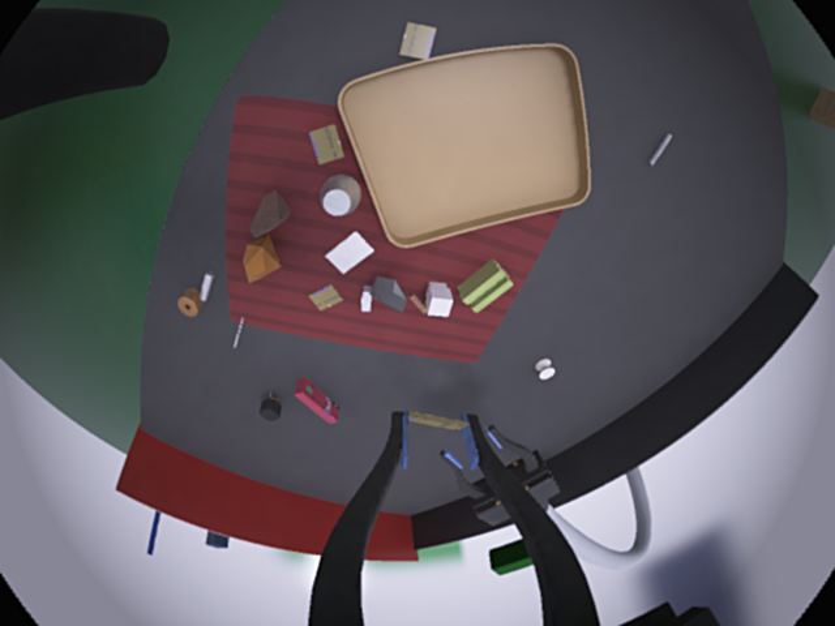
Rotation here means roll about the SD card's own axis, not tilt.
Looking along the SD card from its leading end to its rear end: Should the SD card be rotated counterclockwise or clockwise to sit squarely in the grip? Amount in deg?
9 deg clockwise
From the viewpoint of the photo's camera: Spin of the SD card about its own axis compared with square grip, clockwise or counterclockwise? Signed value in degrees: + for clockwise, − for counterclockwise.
9
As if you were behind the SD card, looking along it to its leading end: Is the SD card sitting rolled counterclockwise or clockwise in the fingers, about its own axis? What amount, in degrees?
9 deg clockwise
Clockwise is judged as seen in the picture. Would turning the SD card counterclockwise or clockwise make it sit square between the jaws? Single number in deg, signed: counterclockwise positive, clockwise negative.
9
